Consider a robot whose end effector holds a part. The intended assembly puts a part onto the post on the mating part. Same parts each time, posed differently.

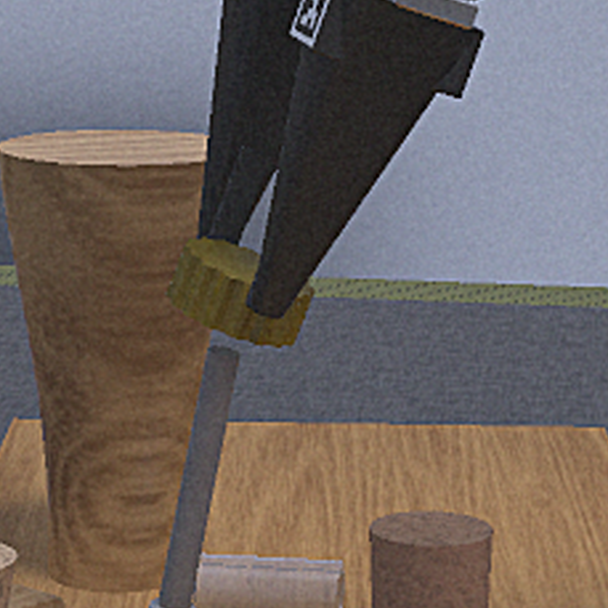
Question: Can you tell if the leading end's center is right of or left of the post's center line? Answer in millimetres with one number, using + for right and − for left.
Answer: 0.1
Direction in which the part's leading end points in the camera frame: [-0.35, 0.92, 0.15]

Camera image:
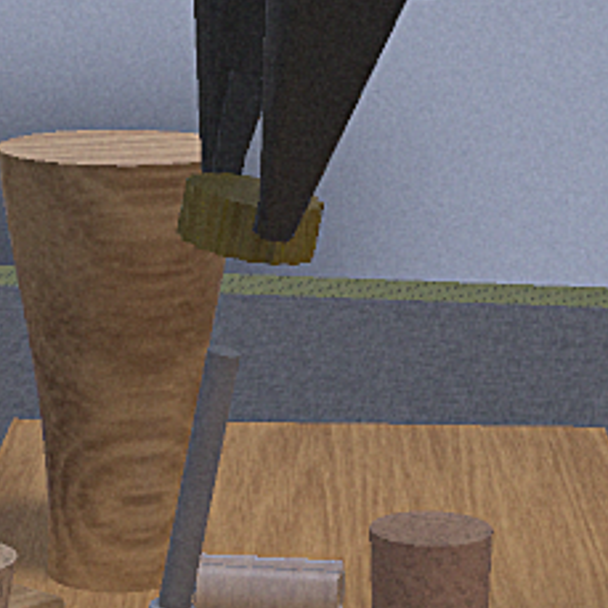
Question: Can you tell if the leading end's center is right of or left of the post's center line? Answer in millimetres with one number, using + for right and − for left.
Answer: 0.0
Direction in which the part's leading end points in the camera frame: [-0.19, 0.97, 0.13]

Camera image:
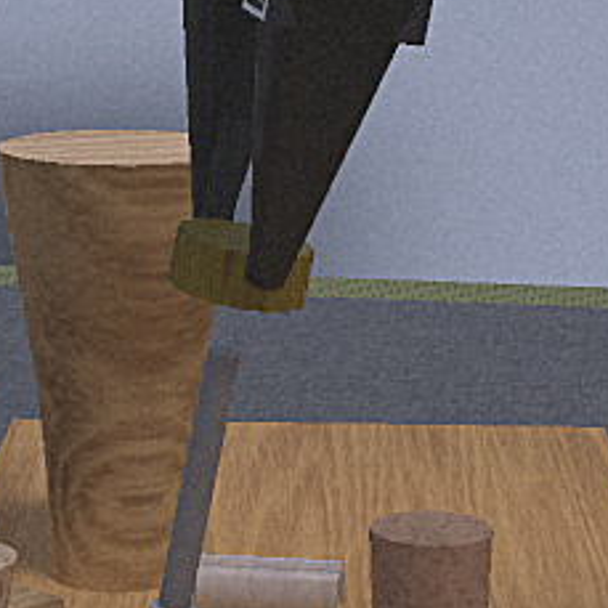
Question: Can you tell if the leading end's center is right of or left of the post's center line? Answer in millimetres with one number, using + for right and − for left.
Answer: 0.0
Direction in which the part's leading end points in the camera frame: [-0.19, 0.97, 0.13]

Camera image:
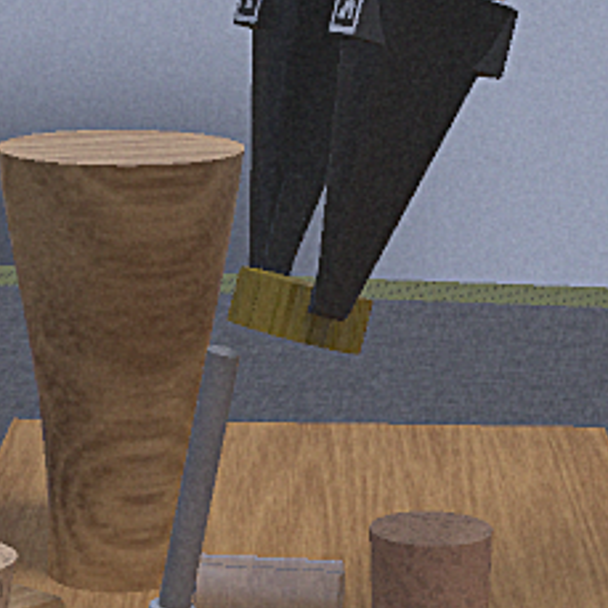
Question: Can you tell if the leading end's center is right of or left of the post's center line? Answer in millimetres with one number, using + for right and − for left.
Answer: 16.0
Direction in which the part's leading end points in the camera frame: [-0.25, 0.97, -0.07]

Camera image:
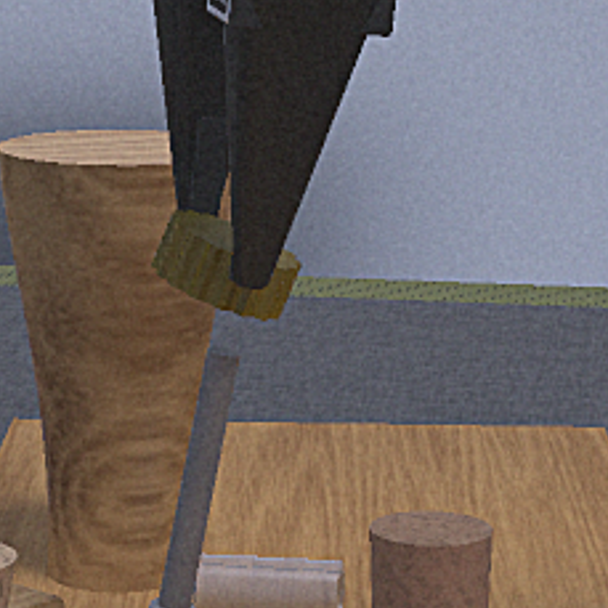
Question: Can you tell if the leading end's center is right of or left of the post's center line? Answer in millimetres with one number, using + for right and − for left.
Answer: -4.8
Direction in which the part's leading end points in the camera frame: [-0.37, 0.92, 0.12]

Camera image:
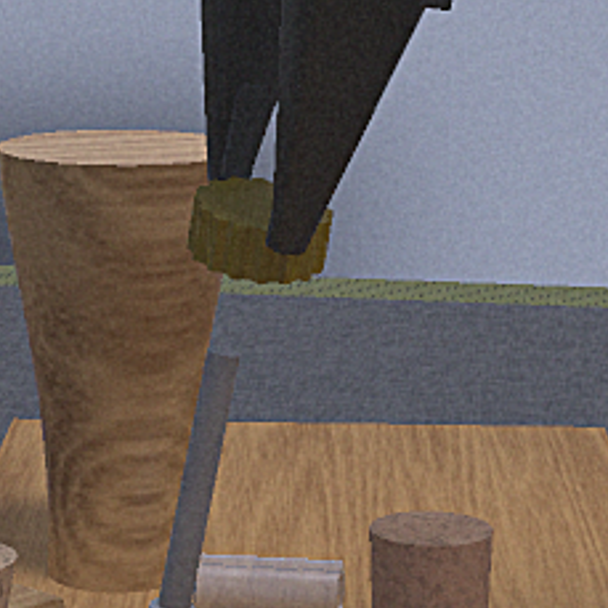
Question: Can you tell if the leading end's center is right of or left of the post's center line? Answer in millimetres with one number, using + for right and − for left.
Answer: 3.1
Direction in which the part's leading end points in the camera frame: [-0.14, 0.95, 0.29]

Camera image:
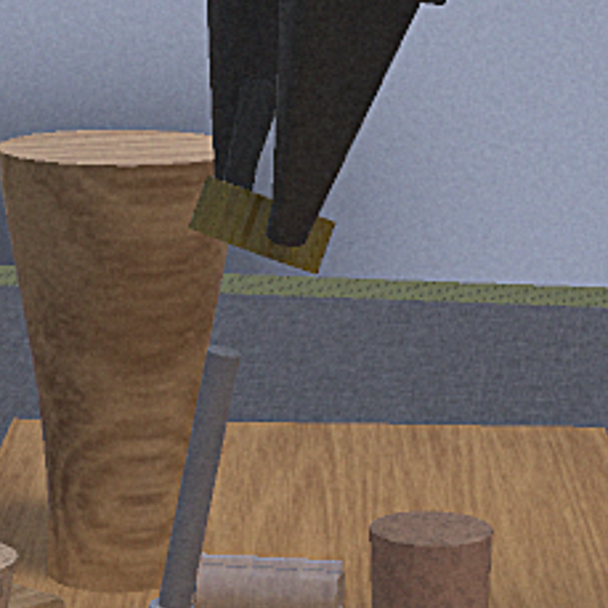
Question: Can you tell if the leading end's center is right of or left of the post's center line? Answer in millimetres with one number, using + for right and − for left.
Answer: 2.1
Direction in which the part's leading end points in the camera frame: [-0.34, 0.94, -0.07]

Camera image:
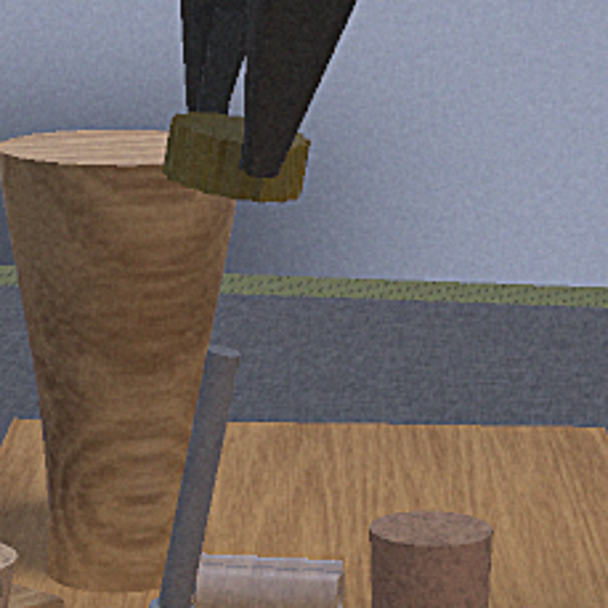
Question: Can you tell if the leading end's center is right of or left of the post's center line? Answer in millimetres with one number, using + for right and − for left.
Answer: -6.0
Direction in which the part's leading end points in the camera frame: [-0.17, 0.98, 0.13]
